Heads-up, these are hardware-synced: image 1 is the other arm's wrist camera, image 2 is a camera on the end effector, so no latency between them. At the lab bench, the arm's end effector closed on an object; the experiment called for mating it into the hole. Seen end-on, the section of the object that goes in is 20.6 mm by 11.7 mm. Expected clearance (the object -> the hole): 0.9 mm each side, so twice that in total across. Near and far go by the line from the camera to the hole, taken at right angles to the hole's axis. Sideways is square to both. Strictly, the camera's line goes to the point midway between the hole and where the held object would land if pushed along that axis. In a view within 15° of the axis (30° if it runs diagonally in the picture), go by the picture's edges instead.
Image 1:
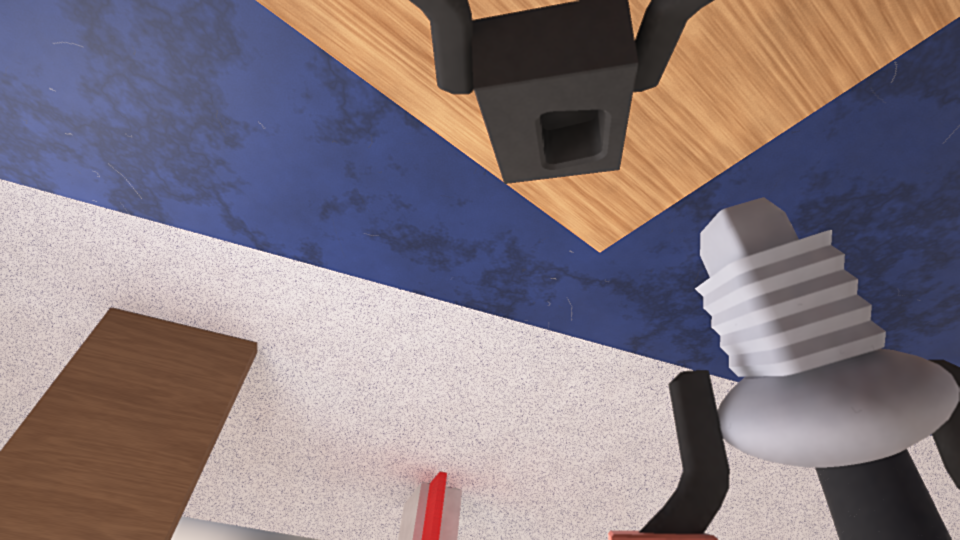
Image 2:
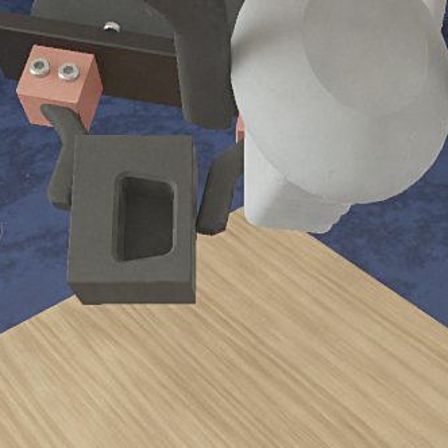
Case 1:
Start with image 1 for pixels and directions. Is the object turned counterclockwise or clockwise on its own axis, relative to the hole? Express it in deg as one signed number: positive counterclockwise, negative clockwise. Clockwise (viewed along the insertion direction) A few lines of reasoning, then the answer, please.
Across its tip, its midline runs from (709, 223) to (754, 208)
Matched to the hole, that would run from (709, 223) to (754, 208)
So it's rolled about 0°
=> 0

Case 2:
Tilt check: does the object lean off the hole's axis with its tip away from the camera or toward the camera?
Toward

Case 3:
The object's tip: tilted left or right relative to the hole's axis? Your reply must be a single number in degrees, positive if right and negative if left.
-13

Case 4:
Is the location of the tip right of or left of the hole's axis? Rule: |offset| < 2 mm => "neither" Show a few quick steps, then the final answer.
Tip at (731, 215), hole at (573, 141)
Gap along the axis ≈ 20.2 mm
Pushed straight in, it lands at (714, 129)
Its miss has a component of 141.3 px right
Scale that way ≈ 4.92 px/mm
Offset = 141.3 / 4.92 = 28.7 mm
=> Right
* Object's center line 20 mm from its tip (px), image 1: (775, 308)
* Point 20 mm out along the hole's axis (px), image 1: (582, 225)
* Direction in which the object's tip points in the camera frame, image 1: [-0.28, -0.92, 0.26]
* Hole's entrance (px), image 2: (144, 216)
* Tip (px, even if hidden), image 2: (272, 184)
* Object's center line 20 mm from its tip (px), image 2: (304, 136)
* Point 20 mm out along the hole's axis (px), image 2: (131, 172)
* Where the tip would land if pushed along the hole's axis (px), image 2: (268, 226)
